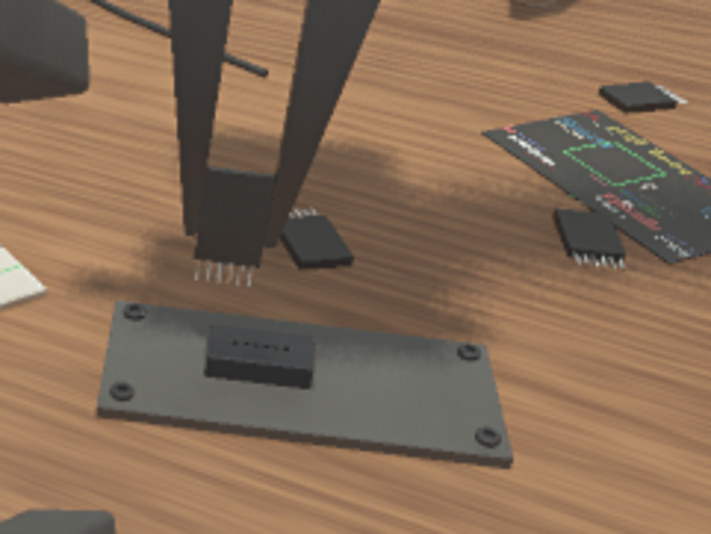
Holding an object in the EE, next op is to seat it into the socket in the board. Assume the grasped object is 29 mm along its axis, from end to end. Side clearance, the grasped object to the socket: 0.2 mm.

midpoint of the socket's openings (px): [261, 345]
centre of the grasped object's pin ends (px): [223, 282]
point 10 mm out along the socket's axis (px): [267, 313]
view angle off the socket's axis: 53 deg
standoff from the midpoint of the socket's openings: 1.16 cm
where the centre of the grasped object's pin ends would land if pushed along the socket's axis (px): [217, 319]
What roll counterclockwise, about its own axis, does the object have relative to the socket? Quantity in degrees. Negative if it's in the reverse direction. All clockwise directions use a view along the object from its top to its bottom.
0
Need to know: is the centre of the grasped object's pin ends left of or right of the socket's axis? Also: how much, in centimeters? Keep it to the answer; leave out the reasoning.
left, 1.18 cm
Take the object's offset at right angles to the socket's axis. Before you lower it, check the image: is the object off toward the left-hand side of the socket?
Yes
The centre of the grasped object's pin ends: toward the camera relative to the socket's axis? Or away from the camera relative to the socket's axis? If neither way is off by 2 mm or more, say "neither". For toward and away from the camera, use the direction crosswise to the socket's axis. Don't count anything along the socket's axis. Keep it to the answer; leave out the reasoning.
away
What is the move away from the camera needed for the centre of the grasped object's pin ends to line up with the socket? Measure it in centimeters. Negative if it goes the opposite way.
-0.75
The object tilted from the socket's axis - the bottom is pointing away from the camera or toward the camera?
toward
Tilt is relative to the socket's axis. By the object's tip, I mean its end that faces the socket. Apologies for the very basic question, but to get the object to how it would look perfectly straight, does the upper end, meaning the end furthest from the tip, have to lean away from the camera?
No
